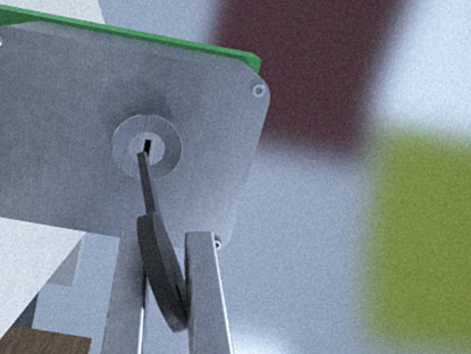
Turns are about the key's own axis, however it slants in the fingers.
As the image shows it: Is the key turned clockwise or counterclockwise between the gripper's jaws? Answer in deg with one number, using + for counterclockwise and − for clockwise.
+19

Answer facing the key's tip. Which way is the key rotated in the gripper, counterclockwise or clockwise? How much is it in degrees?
Clockwise, 19 degrees
